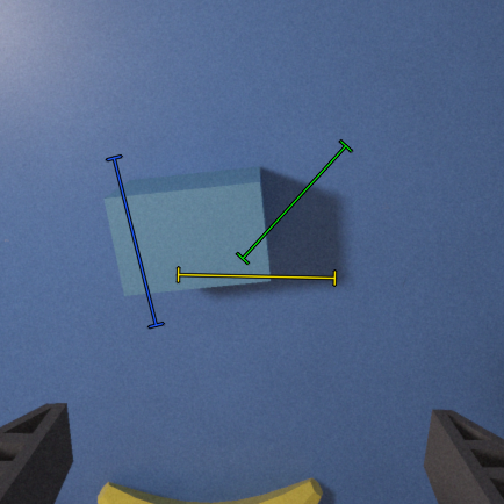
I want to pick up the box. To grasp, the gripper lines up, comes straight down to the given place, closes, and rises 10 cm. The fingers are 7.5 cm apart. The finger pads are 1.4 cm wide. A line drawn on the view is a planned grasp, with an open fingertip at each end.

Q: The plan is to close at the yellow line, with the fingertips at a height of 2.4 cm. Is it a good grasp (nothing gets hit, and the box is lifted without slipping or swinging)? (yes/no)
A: no
